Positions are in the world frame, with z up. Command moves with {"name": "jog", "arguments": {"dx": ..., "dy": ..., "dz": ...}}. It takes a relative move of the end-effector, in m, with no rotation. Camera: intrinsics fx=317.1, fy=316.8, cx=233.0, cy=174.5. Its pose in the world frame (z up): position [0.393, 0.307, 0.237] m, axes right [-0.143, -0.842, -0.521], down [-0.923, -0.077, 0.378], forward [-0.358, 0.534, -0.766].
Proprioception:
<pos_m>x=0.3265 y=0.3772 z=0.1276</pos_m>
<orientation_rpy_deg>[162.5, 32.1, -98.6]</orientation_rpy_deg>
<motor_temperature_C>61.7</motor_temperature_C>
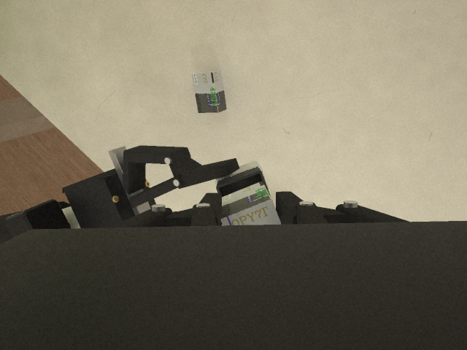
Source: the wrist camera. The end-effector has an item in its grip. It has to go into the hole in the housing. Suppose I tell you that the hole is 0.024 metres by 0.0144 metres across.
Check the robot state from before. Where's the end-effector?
x=0.3265 y=0.3772 z=0.1276

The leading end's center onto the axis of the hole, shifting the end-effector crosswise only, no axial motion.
{"name": "jog", "arguments": {"dx": 0.0018, "dy": 0.0008, "dz": 0.0001}}

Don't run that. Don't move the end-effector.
{"name": "jog", "arguments": {"dx": 0.0000, "dy": 0.0000, "dz": 0.0000}}
